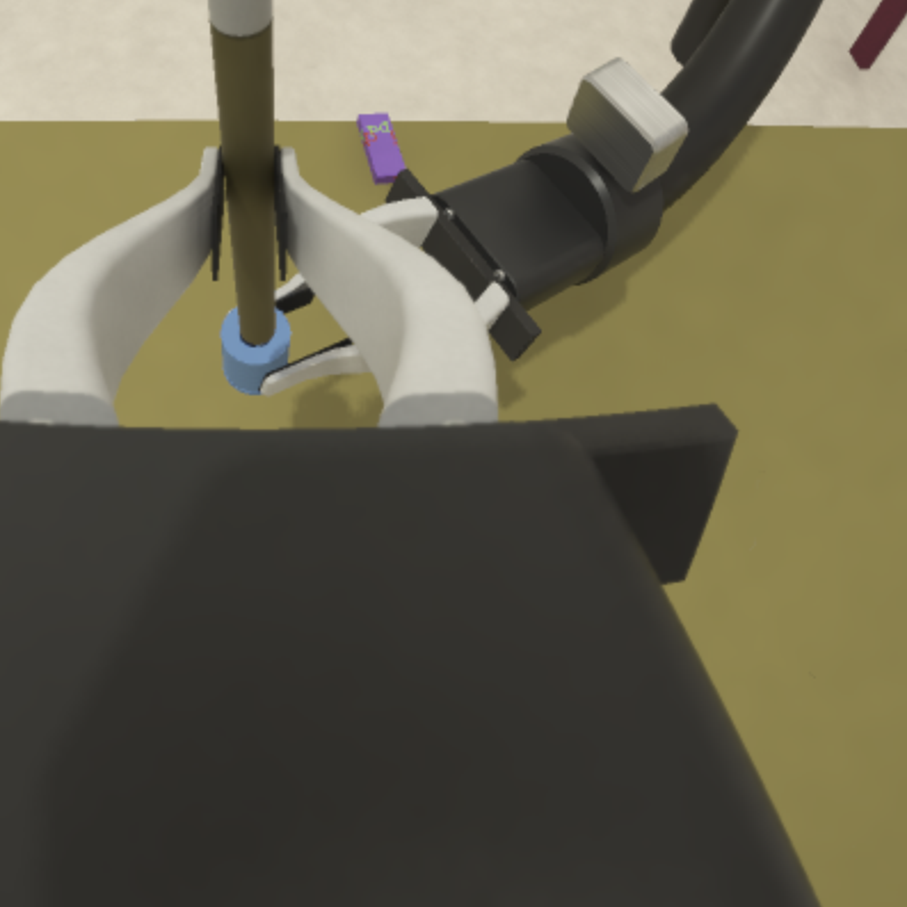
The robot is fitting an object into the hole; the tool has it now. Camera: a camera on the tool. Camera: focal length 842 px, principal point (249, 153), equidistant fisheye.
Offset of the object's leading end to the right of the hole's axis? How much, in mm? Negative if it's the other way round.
1
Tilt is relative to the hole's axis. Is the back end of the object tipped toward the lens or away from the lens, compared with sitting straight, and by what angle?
Toward the lens, 2°
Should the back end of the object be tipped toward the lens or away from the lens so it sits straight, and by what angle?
Away from the lens, 2°
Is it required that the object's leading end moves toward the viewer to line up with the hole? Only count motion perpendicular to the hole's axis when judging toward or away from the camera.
No
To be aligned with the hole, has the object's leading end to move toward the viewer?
No
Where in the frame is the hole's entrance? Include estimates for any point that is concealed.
(255, 332)
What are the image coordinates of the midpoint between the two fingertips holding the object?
(249, 173)
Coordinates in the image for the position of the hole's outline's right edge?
(271, 332)
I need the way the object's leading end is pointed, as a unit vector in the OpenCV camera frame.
[0.03, 0.58, 0.81]
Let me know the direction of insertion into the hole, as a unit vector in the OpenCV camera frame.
[0.00, 0.61, 0.79]
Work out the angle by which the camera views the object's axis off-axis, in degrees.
22
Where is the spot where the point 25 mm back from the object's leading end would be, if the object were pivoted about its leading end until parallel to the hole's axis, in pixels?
(259, 306)
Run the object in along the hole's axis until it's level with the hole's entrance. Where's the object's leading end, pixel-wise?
(257, 381)
